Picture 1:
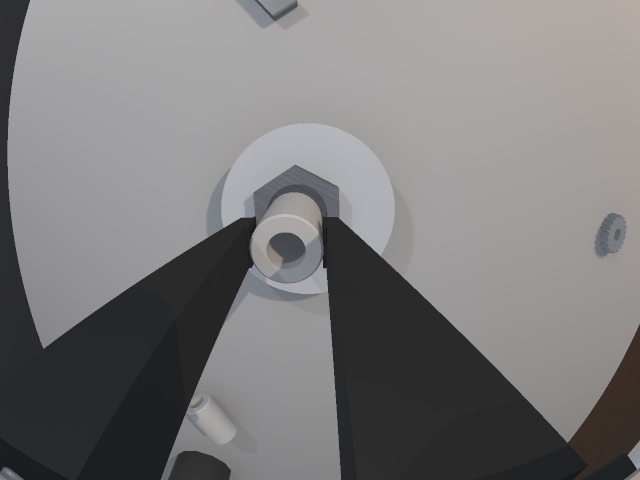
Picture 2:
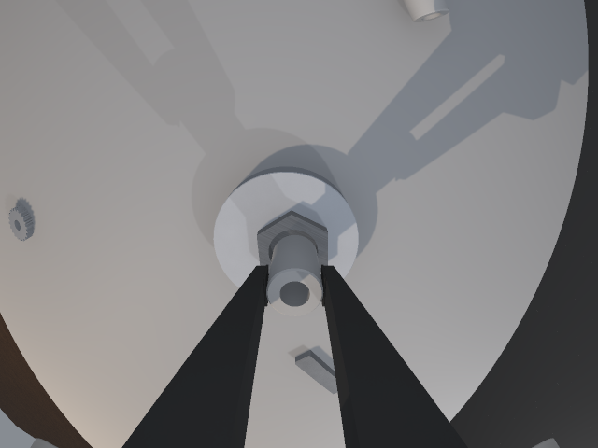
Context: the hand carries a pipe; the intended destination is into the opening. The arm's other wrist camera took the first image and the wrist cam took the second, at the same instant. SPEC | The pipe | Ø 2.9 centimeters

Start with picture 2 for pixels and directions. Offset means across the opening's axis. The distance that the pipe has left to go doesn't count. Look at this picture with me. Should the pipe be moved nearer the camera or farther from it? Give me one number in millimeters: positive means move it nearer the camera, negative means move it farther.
-1.1 mm
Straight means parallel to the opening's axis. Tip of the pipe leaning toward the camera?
No
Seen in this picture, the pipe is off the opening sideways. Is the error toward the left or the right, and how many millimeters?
Toward the right, 1.1 mm
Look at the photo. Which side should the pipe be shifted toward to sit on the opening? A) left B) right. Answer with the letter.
A
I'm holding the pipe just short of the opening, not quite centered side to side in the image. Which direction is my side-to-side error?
Rightward.
